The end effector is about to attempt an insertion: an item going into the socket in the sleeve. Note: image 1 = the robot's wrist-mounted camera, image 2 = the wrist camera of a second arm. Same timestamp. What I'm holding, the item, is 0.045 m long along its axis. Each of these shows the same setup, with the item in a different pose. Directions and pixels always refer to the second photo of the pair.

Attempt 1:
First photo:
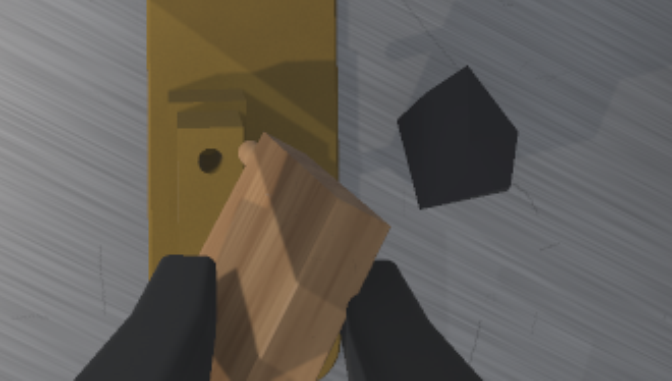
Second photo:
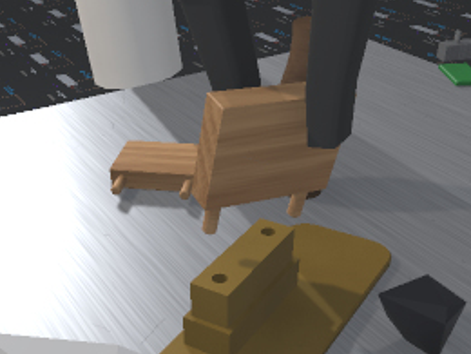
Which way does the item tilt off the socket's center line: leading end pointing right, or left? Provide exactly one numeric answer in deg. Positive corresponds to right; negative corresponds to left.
-10

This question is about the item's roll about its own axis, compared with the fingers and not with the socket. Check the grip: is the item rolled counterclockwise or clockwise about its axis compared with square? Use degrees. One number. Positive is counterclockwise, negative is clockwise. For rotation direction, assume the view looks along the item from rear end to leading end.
-31

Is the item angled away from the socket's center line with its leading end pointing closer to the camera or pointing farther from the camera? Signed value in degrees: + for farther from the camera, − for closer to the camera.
+6

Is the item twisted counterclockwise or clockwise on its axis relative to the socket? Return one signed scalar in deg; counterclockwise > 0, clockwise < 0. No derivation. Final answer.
-31

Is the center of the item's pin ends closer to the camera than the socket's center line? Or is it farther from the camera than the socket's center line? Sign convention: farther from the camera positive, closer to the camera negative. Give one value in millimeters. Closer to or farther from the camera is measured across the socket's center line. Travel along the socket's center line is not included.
+5.9
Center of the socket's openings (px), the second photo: (245, 253)
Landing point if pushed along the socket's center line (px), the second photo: (251, 244)
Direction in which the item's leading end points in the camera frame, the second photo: [-0.13, 0.68, 0.72]

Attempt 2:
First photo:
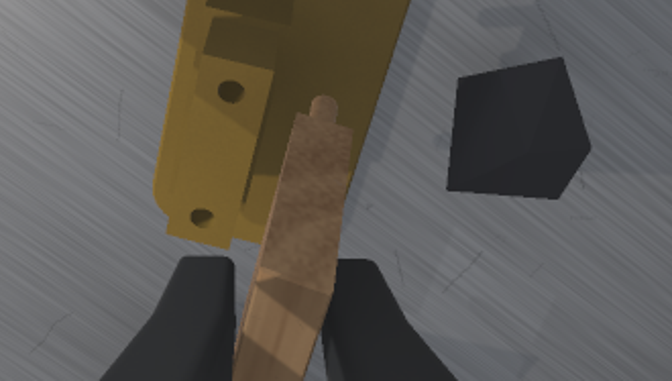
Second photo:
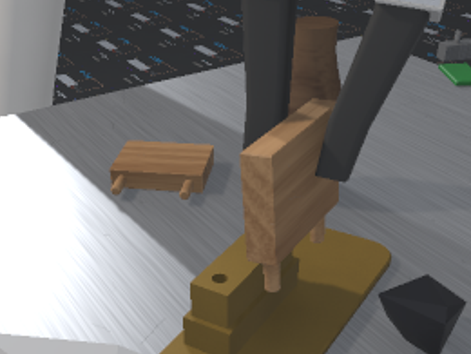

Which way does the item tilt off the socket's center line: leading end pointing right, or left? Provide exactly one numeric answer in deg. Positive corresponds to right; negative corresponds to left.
+5

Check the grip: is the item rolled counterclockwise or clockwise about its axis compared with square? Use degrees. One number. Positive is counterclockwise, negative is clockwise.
-12

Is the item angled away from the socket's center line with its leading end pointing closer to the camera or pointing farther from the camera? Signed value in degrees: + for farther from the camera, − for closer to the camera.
-3

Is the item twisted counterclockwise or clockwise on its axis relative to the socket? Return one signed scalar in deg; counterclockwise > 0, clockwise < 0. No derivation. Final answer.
0

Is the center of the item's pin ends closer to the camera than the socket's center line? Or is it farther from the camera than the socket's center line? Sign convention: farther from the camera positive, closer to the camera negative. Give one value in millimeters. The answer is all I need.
-5.4
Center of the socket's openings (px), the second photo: (245, 253)
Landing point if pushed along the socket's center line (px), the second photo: (296, 265)
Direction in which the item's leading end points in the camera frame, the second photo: [0.11, 0.79, 0.60]
